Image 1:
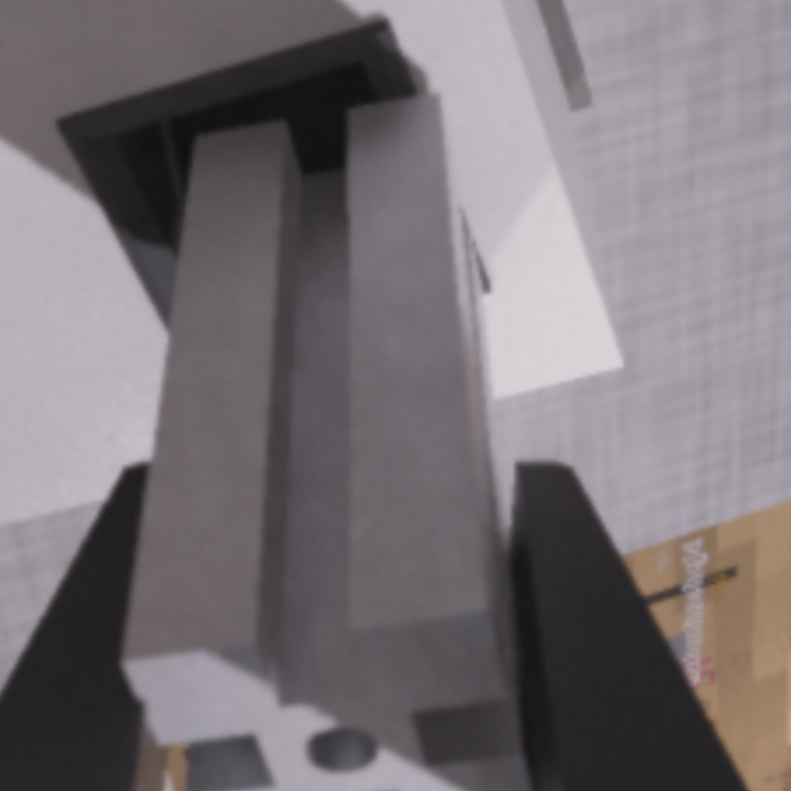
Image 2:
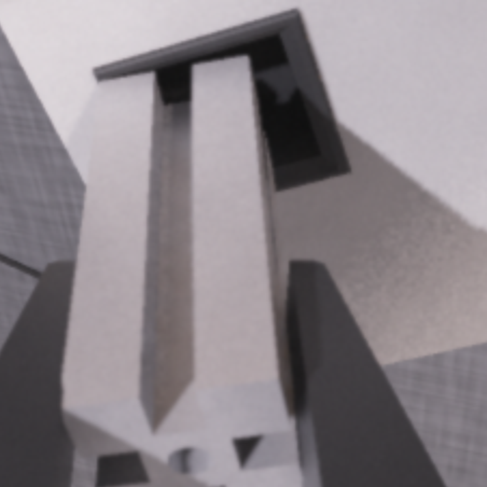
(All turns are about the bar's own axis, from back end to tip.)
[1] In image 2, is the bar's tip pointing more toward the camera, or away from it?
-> away
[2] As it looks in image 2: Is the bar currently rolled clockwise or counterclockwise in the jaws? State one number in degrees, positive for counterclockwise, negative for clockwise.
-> 12
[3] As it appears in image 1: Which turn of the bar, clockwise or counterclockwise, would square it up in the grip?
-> clockwise
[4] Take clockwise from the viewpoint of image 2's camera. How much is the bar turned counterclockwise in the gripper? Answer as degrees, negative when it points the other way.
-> 12
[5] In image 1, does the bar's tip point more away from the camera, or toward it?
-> away
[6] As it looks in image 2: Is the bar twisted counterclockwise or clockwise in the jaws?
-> counterclockwise
